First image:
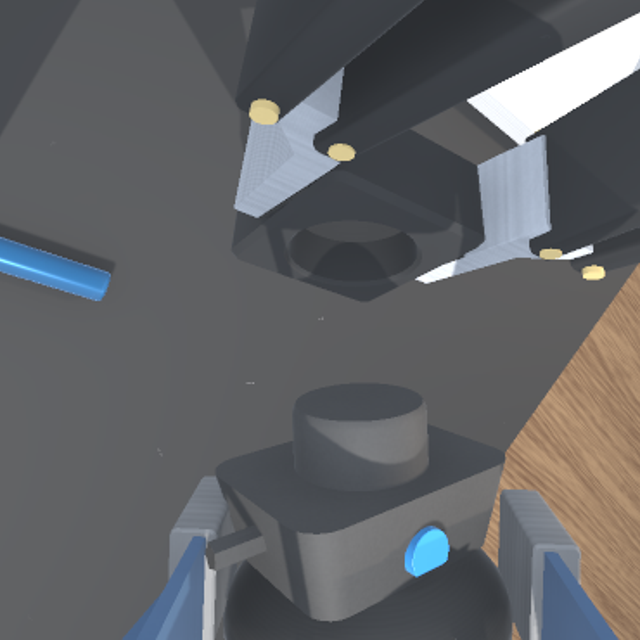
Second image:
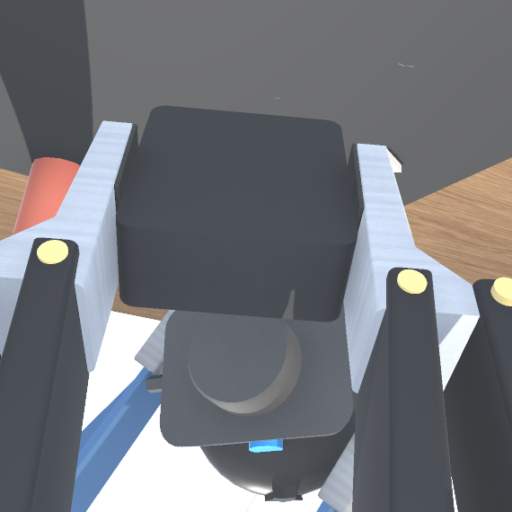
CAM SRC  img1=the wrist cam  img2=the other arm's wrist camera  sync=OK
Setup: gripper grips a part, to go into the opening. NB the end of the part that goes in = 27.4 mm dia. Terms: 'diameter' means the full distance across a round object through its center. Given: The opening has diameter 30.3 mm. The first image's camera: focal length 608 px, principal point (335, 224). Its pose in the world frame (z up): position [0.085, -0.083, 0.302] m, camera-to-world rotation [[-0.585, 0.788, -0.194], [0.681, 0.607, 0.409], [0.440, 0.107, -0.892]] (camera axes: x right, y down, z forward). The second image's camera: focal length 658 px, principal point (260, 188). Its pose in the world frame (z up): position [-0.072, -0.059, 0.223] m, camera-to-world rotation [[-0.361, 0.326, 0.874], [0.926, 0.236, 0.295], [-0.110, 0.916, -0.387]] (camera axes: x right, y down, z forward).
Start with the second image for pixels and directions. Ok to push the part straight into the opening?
Not yet. Swing the part's back end 21.1 degrees to the left and 24.6 degrees nearer to the camera, pivoting on its tip. Shift the part 0.0012 m to the left and 0.0018 m further from the camera. Then slide it straight in.
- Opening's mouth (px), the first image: (352, 256)
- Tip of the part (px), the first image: (358, 400)
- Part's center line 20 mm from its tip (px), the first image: (362, 497)
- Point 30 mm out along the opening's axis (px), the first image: (349, 383)
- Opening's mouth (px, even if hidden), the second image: (241, 240)
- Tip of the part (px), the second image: (236, 349)
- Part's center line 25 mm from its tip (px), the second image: (265, 376)
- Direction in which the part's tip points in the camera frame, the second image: [-0.30, -0.50, -0.81]
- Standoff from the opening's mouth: 0.0335 m
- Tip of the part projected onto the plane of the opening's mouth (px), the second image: (246, 245)
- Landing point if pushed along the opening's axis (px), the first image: (361, 255)
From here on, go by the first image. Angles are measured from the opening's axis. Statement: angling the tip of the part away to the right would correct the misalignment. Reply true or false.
true
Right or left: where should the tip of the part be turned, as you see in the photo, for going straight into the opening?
right
